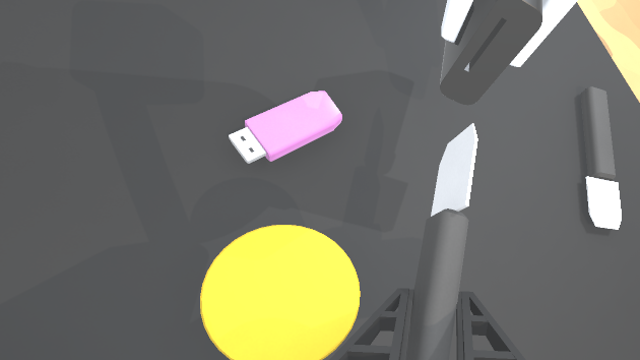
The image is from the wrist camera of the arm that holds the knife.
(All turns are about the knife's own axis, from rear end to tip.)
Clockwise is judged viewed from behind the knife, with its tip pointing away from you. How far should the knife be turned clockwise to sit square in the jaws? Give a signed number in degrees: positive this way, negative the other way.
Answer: -27
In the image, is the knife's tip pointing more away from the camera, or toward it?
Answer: Away
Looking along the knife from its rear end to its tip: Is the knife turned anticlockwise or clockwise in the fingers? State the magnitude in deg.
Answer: 27° clockwise
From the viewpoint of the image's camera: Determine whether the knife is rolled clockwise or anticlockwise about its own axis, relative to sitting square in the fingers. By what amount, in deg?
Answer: 27° clockwise
